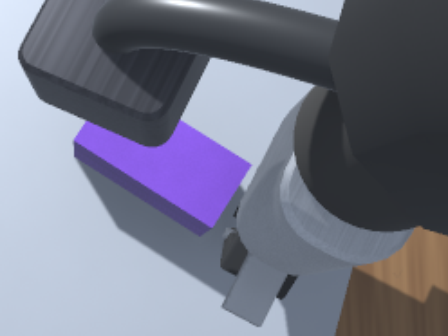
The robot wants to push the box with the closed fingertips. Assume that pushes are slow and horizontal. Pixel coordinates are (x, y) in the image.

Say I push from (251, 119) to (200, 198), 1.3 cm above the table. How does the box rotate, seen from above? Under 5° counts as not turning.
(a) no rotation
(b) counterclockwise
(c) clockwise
c
